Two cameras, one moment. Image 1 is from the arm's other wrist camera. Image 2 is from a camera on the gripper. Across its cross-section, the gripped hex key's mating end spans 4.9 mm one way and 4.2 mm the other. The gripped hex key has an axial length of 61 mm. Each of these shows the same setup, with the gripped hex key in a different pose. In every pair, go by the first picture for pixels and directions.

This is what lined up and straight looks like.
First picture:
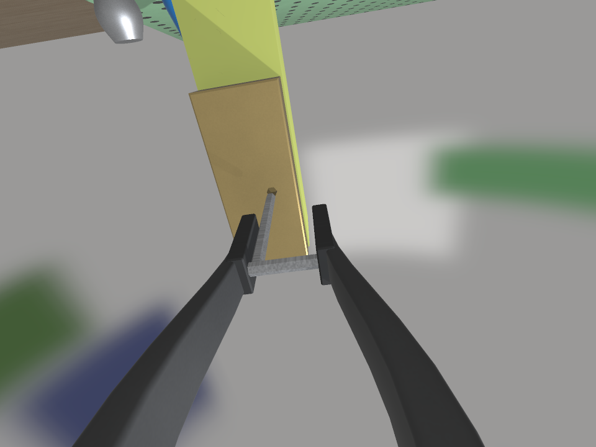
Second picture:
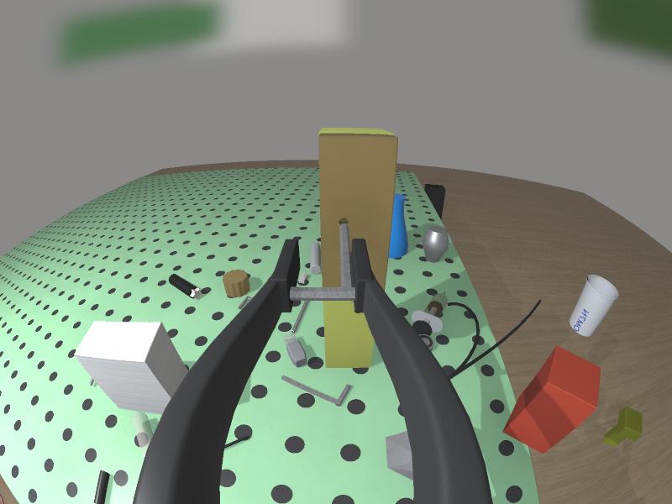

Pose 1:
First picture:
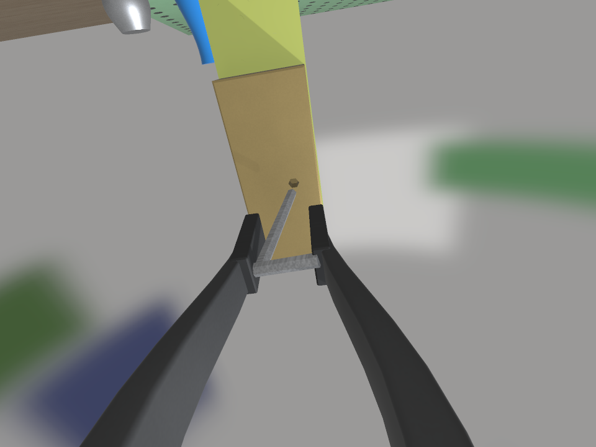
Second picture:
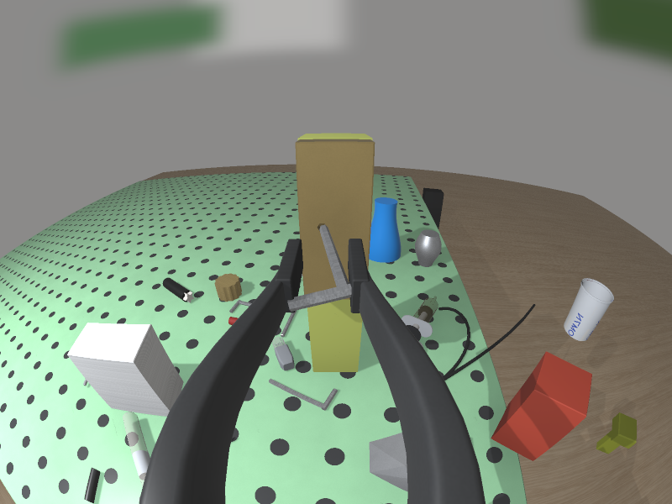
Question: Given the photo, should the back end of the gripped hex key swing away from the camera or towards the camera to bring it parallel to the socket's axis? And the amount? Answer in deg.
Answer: 2 degrees towards
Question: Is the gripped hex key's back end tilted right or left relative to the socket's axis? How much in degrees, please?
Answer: 10 degrees left
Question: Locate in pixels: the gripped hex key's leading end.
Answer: x=292, y=192
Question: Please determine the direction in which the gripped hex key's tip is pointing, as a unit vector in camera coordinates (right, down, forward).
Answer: [0.16, -0.52, 0.84]
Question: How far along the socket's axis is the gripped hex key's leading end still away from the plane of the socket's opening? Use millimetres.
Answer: 7 mm

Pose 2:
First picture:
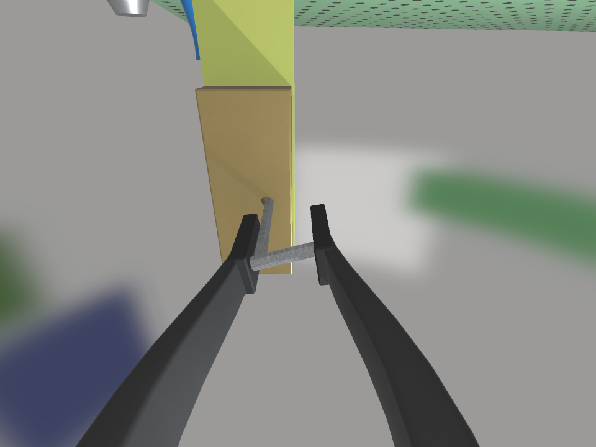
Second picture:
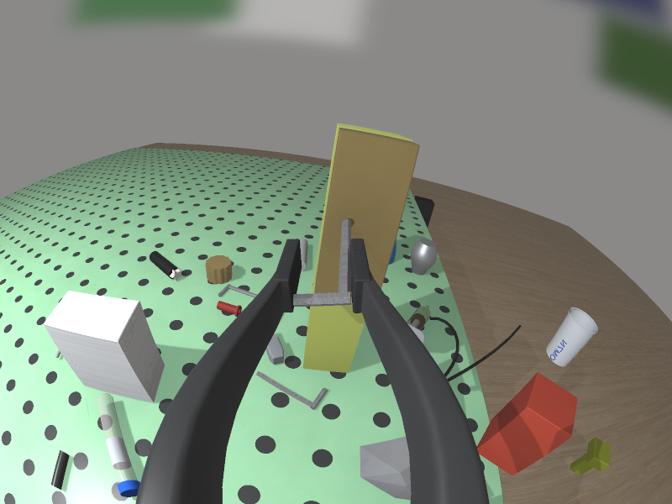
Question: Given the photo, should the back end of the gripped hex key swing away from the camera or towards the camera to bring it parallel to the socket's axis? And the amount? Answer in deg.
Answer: 5 degrees away
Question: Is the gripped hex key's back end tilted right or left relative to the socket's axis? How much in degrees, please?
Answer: 1 degree right
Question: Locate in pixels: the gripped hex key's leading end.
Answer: x=269, y=201
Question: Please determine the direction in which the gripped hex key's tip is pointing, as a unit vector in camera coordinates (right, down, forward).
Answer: [-0.03, -0.41, 0.91]
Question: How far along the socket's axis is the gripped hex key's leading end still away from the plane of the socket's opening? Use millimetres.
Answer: 1 mm

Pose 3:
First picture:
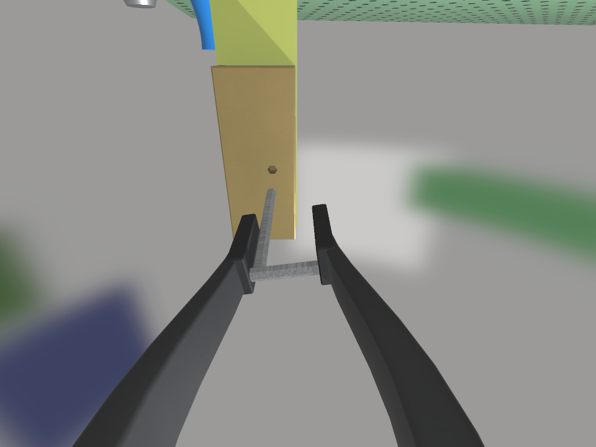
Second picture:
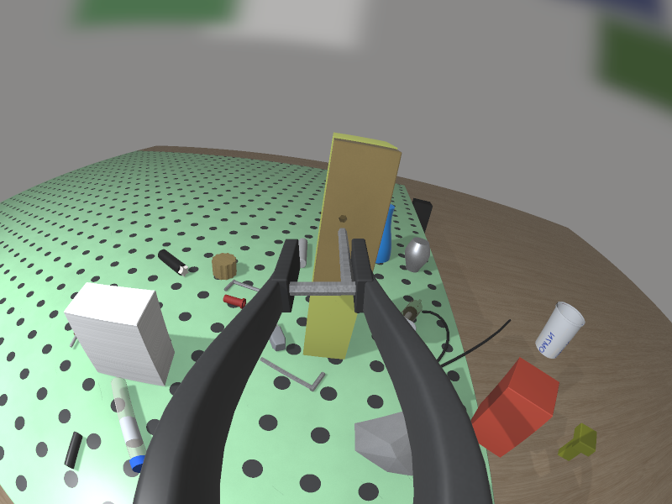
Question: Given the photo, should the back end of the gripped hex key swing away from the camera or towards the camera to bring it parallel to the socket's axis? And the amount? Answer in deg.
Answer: 4 degrees towards
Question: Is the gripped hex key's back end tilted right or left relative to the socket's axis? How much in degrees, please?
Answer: 1 degree right
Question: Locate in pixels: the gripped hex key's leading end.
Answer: x=271, y=192
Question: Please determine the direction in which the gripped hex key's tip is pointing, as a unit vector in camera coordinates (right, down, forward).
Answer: [0.00, -0.56, 0.83]
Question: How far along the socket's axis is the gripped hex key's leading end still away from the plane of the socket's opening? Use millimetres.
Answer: 26 mm

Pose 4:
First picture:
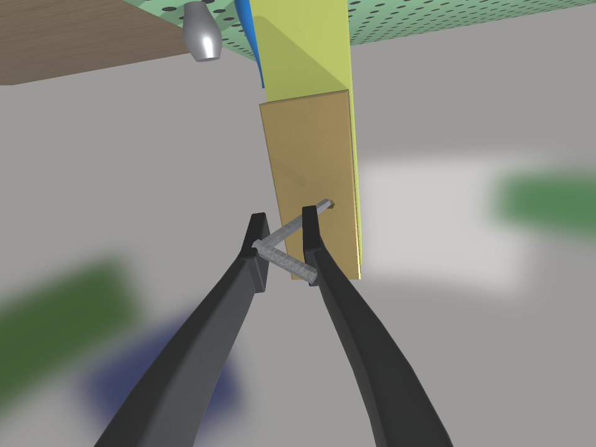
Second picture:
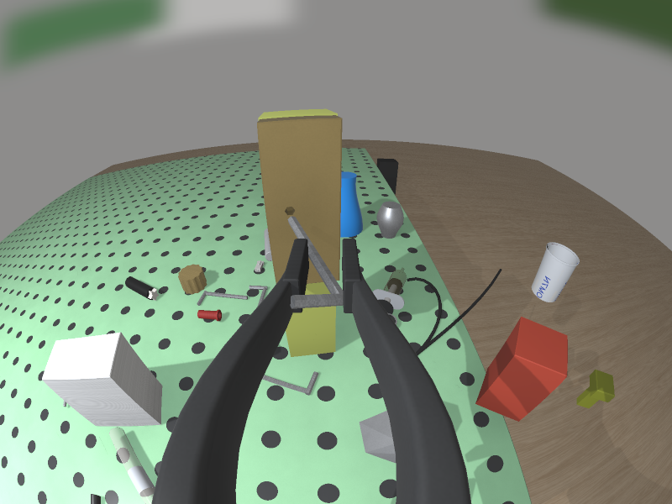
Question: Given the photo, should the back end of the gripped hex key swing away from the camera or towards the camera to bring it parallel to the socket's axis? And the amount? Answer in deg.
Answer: 2 degrees away
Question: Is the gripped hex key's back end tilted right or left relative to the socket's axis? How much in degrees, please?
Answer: 17 degrees left
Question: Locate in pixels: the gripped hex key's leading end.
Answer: x=326, y=202
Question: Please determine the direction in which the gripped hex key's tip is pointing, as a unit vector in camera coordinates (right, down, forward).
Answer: [0.46, -0.32, 0.83]
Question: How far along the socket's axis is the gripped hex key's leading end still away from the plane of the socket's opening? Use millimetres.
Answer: 5 mm
